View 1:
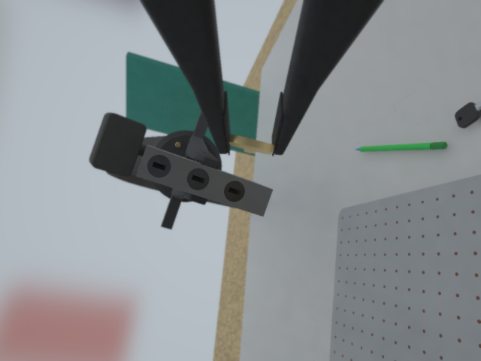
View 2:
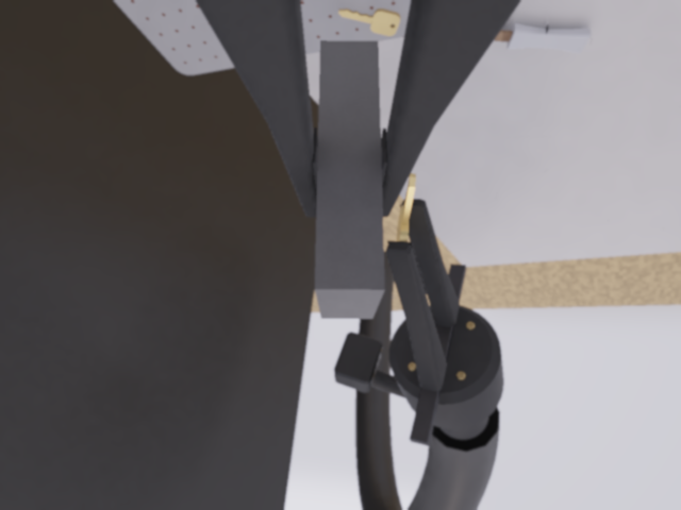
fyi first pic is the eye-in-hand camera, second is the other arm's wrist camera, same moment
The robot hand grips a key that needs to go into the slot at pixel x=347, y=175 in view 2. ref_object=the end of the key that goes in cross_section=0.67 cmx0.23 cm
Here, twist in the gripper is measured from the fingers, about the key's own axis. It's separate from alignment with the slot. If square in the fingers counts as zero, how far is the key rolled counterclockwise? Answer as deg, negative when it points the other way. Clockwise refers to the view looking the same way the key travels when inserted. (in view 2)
-13
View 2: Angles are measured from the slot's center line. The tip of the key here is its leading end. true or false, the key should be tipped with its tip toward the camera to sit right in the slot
true
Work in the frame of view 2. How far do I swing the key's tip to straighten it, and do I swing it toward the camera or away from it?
16°, toward the camera
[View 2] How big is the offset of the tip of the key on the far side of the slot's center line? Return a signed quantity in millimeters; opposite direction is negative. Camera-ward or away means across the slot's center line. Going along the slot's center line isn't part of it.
5.3
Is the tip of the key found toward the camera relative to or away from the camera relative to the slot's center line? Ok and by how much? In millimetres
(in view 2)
Away, 5.3 mm
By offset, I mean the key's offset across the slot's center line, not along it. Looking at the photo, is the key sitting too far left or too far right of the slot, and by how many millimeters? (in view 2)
Too far right, 24.7 mm
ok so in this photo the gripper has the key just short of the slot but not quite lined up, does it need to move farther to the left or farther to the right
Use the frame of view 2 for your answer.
farther to the left
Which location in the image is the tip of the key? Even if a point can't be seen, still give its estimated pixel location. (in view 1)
[250, 151]
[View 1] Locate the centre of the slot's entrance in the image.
[234, 191]
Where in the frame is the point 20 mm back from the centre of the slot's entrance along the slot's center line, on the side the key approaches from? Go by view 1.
[243, 196]
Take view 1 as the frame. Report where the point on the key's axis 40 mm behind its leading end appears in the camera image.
[251, 144]
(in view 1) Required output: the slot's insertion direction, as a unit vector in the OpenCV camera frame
[-0.26, -0.11, 0.96]
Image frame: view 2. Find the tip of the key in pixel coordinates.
[413, 175]
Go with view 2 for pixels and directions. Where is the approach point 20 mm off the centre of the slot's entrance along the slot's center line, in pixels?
[346, 197]
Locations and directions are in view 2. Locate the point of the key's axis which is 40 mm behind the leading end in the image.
[401, 237]
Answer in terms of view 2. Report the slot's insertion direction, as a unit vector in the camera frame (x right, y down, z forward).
[0.00, -0.30, -0.95]
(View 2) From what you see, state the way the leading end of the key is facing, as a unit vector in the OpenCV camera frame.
[0.00, -0.56, -0.83]
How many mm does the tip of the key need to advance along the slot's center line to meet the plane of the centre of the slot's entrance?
1.0 mm
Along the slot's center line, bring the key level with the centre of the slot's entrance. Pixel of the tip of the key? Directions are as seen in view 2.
[413, 174]
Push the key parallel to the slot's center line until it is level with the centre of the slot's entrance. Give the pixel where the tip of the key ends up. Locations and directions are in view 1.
[249, 151]
